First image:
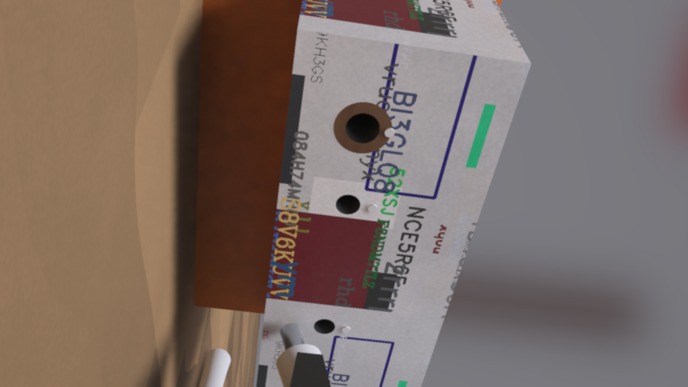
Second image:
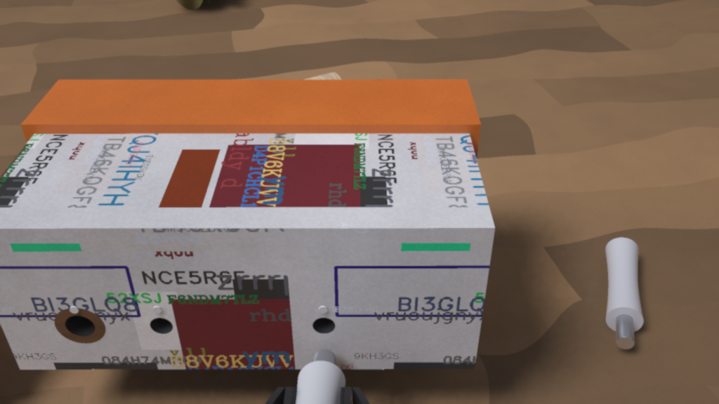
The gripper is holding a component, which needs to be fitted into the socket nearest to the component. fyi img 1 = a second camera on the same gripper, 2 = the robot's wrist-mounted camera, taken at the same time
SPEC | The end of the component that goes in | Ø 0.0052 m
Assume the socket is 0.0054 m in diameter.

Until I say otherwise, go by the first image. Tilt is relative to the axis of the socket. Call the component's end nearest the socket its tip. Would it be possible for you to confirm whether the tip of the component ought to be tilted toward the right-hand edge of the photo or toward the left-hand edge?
It ought to be tilted toward the right-hand edge.
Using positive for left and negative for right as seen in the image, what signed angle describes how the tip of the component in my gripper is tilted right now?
16°
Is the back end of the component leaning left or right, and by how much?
Right, 16°
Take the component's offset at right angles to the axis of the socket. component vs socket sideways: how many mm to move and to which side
8 mm, right
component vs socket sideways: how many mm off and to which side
8 mm, left
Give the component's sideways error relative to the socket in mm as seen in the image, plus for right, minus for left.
-8 mm
